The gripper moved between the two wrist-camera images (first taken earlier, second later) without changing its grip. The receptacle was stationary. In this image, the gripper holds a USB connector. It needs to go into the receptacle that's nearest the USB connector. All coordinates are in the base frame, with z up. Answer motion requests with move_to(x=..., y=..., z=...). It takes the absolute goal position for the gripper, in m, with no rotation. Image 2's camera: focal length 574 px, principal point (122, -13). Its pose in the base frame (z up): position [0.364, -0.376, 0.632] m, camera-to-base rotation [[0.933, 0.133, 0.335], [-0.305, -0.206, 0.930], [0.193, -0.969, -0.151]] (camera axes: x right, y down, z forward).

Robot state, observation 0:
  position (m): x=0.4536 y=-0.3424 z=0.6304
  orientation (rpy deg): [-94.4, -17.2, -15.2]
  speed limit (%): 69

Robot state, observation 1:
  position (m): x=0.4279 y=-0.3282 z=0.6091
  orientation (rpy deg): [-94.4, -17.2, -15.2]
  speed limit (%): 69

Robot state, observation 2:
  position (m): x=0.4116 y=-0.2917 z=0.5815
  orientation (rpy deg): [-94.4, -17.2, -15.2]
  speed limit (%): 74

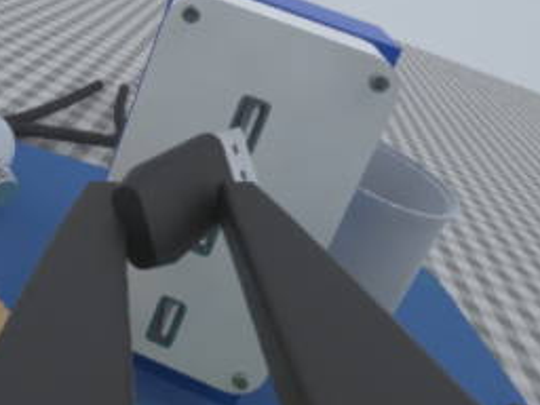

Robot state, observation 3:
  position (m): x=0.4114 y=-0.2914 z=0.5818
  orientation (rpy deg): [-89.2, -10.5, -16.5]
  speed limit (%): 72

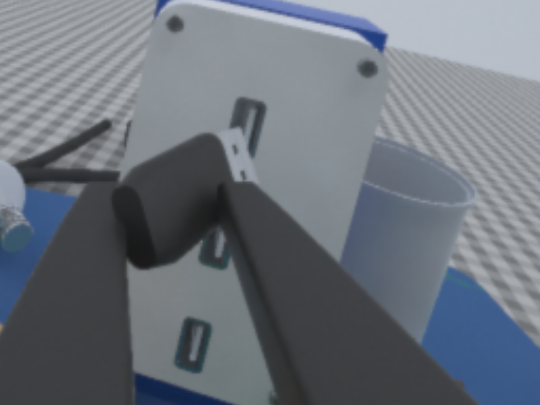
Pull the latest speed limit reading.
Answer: 72%

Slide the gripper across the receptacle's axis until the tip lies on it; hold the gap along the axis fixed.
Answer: move_to(x=0.4126, y=-0.2920, z=0.5827)
